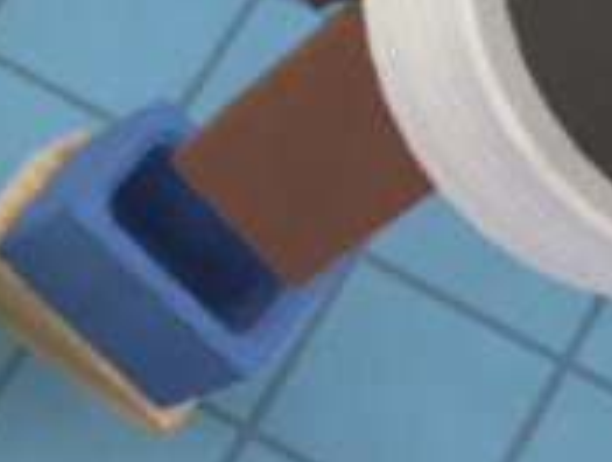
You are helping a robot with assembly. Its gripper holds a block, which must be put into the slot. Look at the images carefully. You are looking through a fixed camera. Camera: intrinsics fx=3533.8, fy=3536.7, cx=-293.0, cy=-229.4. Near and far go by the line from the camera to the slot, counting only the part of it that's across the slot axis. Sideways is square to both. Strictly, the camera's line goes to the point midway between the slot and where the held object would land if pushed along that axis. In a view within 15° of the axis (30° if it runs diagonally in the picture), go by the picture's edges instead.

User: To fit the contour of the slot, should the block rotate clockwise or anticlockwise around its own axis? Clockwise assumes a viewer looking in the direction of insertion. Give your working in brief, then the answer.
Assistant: Across its tip, its midline runs from [194, 140] to [313, 264]
Matched to the slot, that would run from [189, 145] to [317, 259]
So it's rolled about 6° clockwise
Answer: anticlockwise
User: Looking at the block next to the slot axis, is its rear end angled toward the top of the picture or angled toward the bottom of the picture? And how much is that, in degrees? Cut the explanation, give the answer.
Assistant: up, 7°
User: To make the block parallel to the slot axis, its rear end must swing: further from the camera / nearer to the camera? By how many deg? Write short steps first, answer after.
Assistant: Tip at [253, 202]
30 mm back along its center line: [349, 127]
If it were straight, that would be at [337, 161]
The difference has a component of 28.6 px further from the camera
At about 5.9 px/mm, that's 28.6 / 5.9 = 4.8 mm
Its rear end leans asin(4.8 / 30) = 9° that way, so its tip points nearer to the camera
Answer: nearer, 9°
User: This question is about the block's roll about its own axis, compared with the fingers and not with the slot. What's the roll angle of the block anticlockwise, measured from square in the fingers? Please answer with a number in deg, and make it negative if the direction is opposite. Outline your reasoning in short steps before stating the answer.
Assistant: Across its tip, its midline runs from [194, 140] to [313, 264]
Square in the fingers, that would run from [193, 141] to [314, 263]
So it's rolled about 1° clockwise
Answer: -1
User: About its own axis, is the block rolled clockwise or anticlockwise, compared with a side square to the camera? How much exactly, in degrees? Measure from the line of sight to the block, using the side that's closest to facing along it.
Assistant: anticlockwise, 7°
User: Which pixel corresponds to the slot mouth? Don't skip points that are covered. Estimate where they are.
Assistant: [206, 235]
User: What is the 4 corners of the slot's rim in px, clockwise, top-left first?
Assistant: [165, 131], [307, 264], [246, 341], [103, 206]
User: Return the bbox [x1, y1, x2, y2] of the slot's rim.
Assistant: [103, 131, 307, 341]
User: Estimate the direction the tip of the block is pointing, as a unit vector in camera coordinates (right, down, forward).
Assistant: [-0.35, 0.47, 0.81]
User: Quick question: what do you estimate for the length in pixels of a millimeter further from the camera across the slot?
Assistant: 5.5
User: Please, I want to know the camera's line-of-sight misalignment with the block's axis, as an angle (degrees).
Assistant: 37°
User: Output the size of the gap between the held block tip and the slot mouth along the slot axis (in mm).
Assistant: 23.4 mm
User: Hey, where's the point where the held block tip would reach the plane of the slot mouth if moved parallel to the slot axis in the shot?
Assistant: [194, 231]
